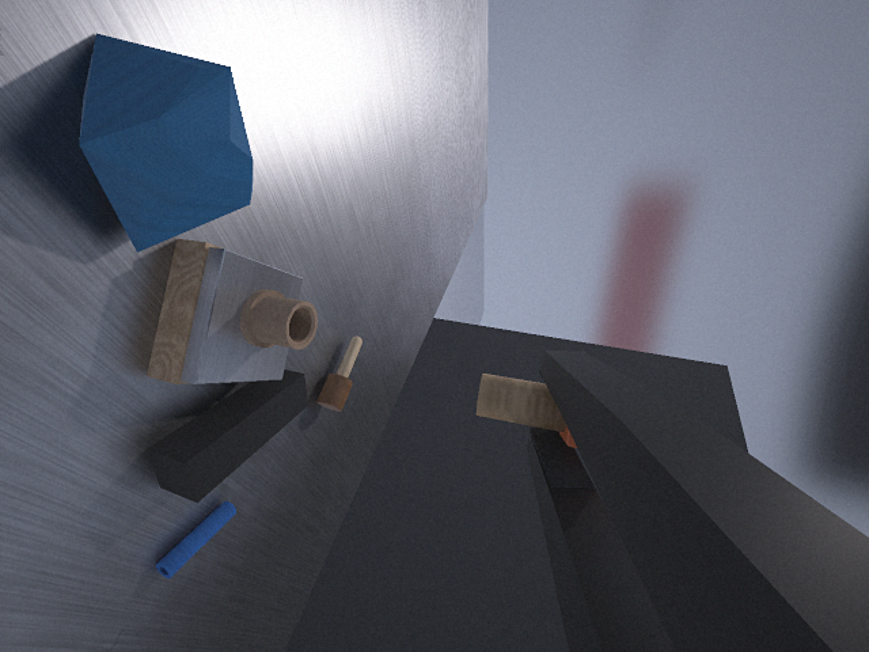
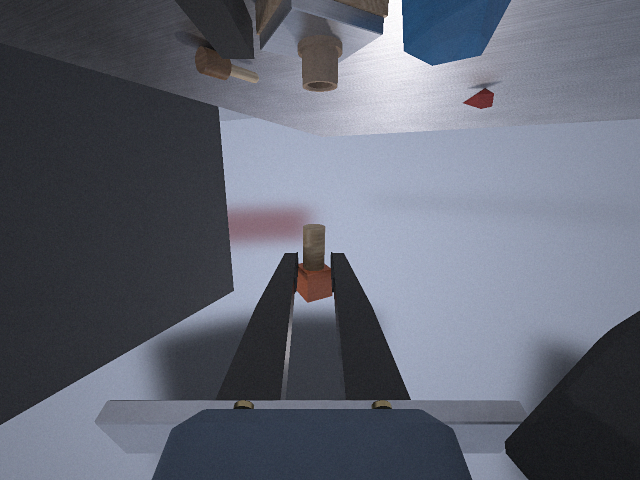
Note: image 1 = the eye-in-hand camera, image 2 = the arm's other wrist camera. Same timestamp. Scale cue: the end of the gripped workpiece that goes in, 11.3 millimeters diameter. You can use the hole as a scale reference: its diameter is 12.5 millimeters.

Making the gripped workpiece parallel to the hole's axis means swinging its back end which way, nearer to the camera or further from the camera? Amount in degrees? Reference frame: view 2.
Nearer, 4.8°
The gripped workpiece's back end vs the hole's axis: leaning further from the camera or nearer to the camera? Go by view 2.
Further
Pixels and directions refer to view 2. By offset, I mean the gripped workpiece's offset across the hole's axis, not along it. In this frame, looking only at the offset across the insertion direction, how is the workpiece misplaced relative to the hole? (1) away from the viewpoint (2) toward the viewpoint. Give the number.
2
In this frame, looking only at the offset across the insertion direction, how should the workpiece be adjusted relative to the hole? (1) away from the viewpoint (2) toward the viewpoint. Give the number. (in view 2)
1
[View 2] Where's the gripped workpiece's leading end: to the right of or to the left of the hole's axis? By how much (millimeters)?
Left, 2.8 mm
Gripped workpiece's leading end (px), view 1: (479, 394)
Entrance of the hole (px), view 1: (302, 325)
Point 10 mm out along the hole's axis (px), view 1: (326, 330)
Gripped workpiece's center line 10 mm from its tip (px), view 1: (517, 400)
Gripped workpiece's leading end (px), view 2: (314, 226)
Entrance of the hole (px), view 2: (319, 86)
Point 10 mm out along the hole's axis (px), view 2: (319, 109)
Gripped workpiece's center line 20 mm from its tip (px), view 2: (313, 263)
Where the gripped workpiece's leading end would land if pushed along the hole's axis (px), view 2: (313, 77)
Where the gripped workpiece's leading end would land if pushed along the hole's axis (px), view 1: (276, 349)
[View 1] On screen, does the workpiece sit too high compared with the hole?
No
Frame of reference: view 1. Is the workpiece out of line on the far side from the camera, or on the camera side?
On the camera side, 10.5 mm.
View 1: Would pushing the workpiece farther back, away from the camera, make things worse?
No
